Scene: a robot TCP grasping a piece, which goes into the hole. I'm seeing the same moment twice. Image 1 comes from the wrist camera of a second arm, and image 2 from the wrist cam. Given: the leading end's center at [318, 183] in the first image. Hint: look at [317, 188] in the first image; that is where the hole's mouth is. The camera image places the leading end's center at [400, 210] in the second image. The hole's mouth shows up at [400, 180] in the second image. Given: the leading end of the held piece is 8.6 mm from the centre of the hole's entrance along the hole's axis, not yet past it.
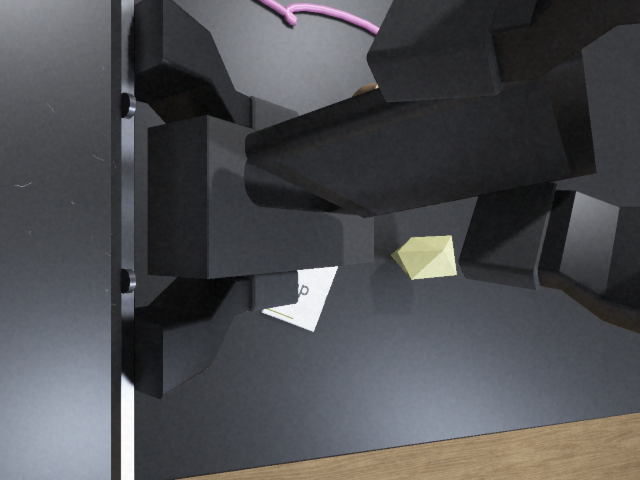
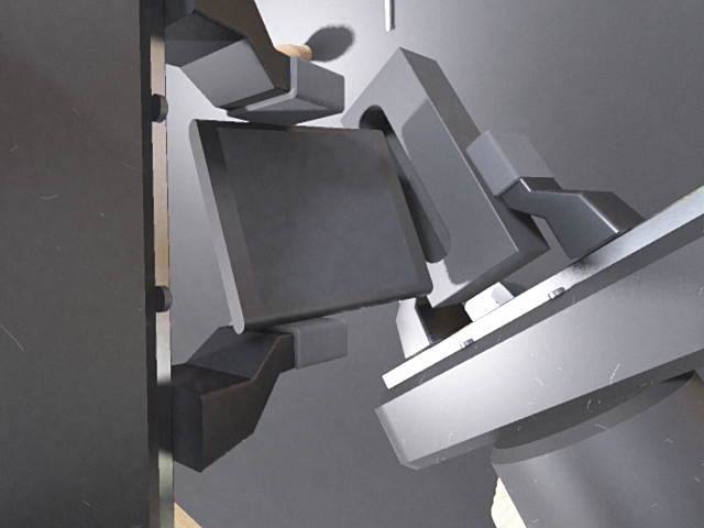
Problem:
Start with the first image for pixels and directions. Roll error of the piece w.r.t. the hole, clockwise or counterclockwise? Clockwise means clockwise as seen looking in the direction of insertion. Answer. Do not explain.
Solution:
Clockwise
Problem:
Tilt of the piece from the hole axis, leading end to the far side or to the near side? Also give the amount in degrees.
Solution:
2 degrees to the near side
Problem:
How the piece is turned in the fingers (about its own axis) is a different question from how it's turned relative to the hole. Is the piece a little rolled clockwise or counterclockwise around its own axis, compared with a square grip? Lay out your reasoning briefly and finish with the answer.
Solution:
Across its leading end, its midline runs from [317, 170] to [318, 196]
Square in the fingers, that would run from [320, 172] to [315, 194]
So it's rolled about 20° counterclockwise
Answer: Counterclockwise
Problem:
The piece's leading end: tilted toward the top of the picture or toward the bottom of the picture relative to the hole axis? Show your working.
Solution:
Leading end at [318, 183]
50 mm back along its center line: [532, 128]
If it were straight, that would be at [534, 165]
The difference has a component of 37.4 px toward the top of the picture
At about 5.22 px/mm, that's 37.4 / 5.22 = 7.2 mm
Its tail end leans asin(7.2 / 50) = 8° that way, so its leading end points toward the bottom of the picture
Answer: Down
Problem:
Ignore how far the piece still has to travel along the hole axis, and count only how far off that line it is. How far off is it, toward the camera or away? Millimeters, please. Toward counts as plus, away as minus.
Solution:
+12.6 mm
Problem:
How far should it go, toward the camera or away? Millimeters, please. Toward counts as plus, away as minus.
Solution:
-12.6 mm
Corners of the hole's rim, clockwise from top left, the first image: [245, 148], [366, 178], [366, 215], [245, 204]
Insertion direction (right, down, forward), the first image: [-0.84, 0.00, 0.55]
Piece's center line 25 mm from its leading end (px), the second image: [333, 214]
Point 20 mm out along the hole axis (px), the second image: [357, 176]
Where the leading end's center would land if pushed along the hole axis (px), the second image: [418, 211]
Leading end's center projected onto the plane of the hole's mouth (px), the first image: [291, 185]
